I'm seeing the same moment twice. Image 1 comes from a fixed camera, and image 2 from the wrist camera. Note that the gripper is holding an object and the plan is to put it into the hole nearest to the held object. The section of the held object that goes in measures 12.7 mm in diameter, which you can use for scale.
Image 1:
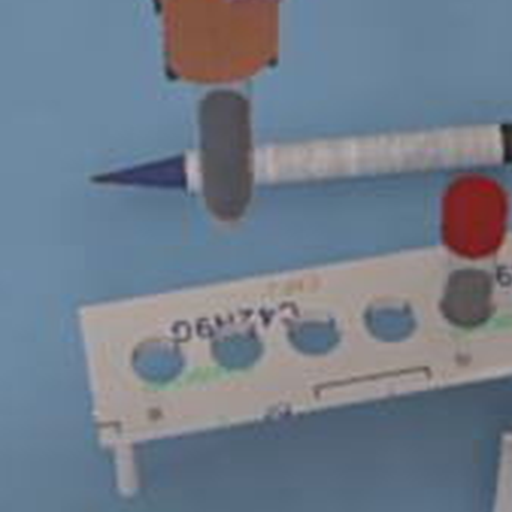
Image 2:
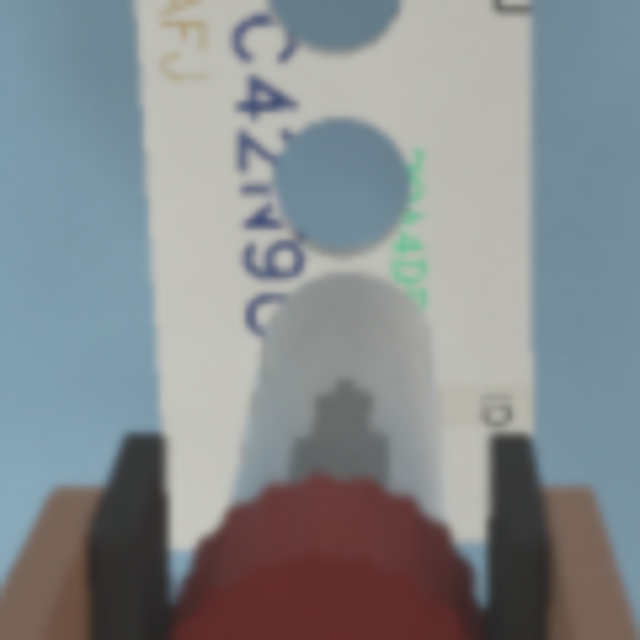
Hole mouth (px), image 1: [236, 346]
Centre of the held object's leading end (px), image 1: [229, 226]
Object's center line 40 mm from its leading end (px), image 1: [223, 120]
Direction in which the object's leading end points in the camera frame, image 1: [-0.01, 0.64, 0.77]
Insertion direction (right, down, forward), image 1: [-0.01, 0.64, 0.77]
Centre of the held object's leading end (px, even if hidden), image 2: [351, 321]
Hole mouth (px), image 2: [340, 188]
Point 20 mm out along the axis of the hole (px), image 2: [336, 228]
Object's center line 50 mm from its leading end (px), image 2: [337, 519]
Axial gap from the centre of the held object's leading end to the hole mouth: 54 mm
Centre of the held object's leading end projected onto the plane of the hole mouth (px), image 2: [360, 194]
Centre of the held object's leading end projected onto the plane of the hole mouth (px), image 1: [235, 352]
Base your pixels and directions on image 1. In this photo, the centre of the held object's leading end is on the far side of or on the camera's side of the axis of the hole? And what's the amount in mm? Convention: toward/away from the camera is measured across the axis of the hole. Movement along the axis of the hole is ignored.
Camera's side, 2 mm
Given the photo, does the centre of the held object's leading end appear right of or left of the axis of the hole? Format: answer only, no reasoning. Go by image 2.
Right
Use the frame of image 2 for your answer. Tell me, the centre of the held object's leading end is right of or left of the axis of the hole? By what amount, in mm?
Right, 2 mm
